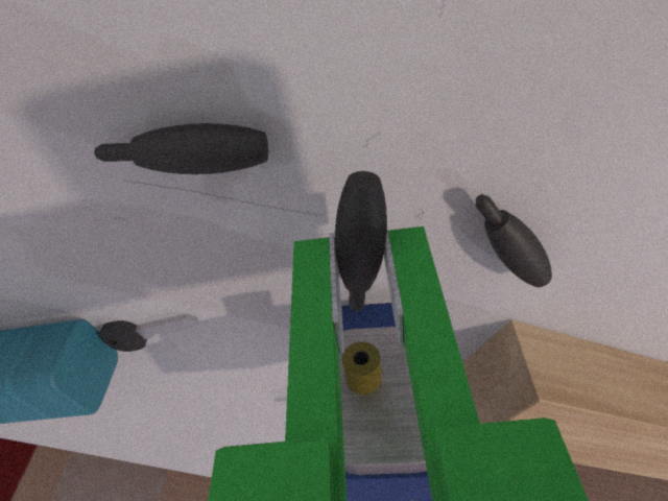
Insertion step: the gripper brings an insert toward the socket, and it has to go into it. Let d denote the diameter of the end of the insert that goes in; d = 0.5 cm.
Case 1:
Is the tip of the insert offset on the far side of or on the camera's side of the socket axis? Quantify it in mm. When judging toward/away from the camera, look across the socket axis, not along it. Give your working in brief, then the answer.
Tip at [356, 307], socket at [361, 358]
Gap along the axis ≈ 14.7 mm
Pushed straight in, it lands at [359, 334]
Its miss has a component of 23.4 px away from the camera
Scale that way ≈ 2.63 px/mm
Offset = 23.4 / 2.63 = 8.9 mm
Final answer: Far side, 8.9 mm
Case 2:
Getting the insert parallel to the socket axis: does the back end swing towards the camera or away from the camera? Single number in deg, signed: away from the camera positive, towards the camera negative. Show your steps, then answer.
If it were straight, the insert would be seen about 38° from end-on
It's seen about 40° from end-on
Its back end leans 40 - 38 = 2° away from the camera, so its tip points towards the camera
Final answer: -2
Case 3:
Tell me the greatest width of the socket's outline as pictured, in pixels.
16 px
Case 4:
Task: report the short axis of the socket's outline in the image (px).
14 px
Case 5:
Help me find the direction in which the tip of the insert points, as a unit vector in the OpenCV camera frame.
[0.00, 0.73, 0.68]
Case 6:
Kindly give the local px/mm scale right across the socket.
3.1
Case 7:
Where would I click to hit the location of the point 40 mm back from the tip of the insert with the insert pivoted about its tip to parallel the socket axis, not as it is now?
[344, 209]
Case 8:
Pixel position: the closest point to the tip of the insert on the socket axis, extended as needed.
[357, 331]
